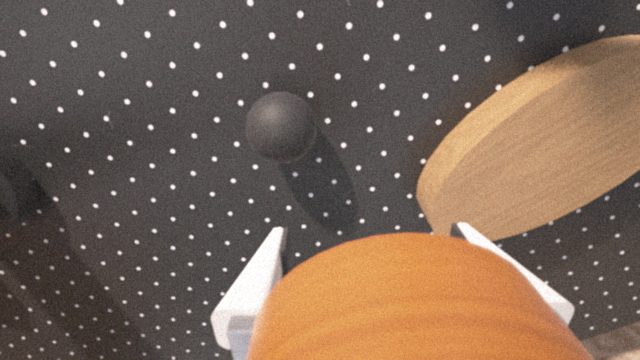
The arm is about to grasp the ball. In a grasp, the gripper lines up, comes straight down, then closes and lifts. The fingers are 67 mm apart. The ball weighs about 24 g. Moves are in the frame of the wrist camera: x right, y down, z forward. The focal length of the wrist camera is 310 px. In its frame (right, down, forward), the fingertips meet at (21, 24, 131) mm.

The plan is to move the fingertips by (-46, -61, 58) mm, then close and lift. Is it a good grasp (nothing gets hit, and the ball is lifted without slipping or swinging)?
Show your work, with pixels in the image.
Open fingertips: (223, 120) and (333, 117)
Their height above the table: 19 mm
Way in: clear.
The fingers overlap it by 23 mm from their tips.
Width at the pads: 41 mm
Once gripped, the pads press on it head-on.
Weight: about 24 g
Center of mass: (281, 128), 5 mm horizontally from the middle of where it's gripped
The pads can hold that.
Answer: Yes

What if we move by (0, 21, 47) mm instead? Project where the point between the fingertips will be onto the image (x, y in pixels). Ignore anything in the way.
(356, 258)

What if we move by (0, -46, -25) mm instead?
(380, 116)
